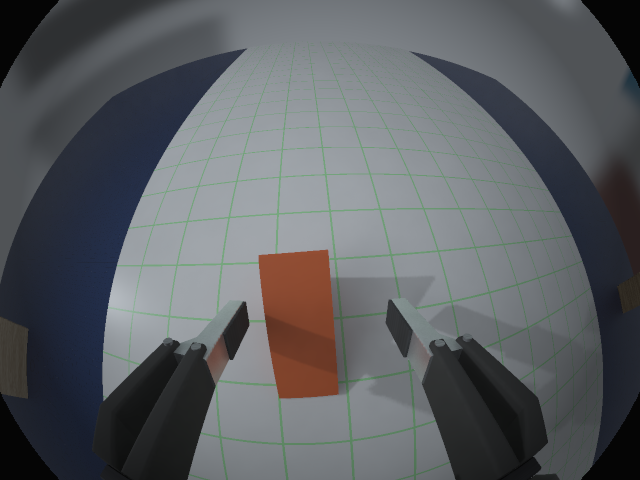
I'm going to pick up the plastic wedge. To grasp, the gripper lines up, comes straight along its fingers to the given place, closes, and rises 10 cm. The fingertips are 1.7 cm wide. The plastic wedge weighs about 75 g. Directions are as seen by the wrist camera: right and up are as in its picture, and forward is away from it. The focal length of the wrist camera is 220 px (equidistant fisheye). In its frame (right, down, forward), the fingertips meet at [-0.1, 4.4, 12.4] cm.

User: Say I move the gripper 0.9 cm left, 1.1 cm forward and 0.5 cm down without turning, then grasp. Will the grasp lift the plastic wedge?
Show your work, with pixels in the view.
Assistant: Open fingertips: [241, 313] and [368, 313]
Their height above the table: 1.3 cm
Way in: clear.
The fingers overlap it by 2.0 cm from their tips.
Width at the pads: 4.0 cm
Once gripped, the pads press on it head-on.
Weight: about 75 g
Center of mass: [300, 315]
The pads can hold that.
Answer: Yes

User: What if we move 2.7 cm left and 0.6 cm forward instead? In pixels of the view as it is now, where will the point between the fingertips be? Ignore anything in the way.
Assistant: [274, 310]

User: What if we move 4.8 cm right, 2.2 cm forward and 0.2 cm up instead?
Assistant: [385, 299]

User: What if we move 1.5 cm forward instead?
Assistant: [317, 307]
